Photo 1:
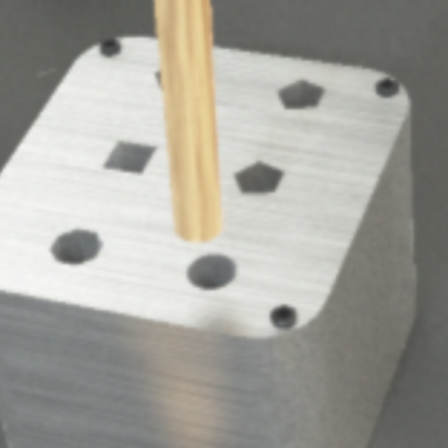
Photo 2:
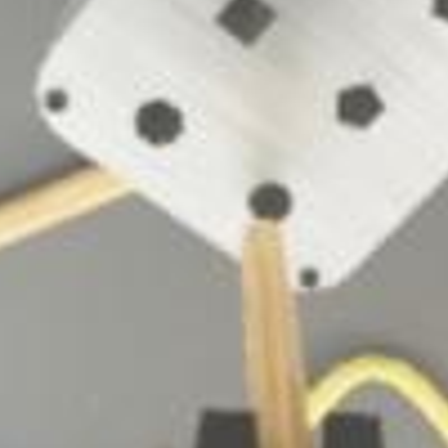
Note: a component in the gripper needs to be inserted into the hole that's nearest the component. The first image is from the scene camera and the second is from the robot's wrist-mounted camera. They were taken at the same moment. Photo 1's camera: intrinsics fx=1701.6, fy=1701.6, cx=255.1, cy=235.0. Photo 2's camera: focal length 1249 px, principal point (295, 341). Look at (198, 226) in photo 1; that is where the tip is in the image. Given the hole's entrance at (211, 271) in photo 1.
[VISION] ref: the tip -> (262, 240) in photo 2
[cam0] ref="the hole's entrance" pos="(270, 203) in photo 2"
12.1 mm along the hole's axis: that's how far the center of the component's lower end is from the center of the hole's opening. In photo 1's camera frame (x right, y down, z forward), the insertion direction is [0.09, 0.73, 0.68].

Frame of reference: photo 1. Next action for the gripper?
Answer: Tilt the component's tail end 3° left, pivoting on its tip. Shift the component 1.2 mm right and 1.2 mm away from the camera. Then guide it straight in.
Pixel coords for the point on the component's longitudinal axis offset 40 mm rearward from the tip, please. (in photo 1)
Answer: (184, 31)
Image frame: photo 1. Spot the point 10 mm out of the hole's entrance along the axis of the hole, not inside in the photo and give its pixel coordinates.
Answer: (205, 229)
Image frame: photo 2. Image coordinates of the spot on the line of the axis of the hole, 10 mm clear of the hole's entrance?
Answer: (270, 230)
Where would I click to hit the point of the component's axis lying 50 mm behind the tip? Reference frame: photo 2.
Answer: (280, 414)
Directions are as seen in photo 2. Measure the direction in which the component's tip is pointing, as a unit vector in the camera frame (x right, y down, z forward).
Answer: [-0.07, -0.57, 0.82]
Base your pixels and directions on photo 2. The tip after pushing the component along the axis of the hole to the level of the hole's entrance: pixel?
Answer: (263, 208)
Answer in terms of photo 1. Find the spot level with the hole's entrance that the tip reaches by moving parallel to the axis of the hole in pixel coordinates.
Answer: (205, 277)
